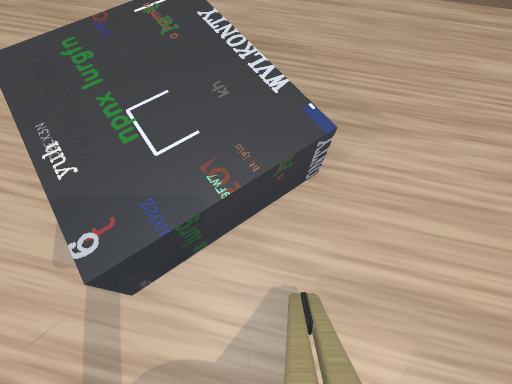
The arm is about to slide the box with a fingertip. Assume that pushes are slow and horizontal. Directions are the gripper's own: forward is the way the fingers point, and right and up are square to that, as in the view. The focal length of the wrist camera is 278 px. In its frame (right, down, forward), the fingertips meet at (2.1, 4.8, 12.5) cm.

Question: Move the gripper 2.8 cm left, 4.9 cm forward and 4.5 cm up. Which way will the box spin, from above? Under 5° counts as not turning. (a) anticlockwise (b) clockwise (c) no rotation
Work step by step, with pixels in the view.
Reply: The push goes from (302, 297) to (244, 168).
In the view, it goes mostly up.
The center of mass is at (162, 117). Projected to the push's height, it's at (166, 125).
The push's line passes right of the center of mass.
Pushing up, right of the center of mass, turns it counterclockwise.
Answer: a

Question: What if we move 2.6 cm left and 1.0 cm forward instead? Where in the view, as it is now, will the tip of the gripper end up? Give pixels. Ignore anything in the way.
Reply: (246, 282)

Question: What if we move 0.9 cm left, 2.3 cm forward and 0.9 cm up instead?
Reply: (279, 250)
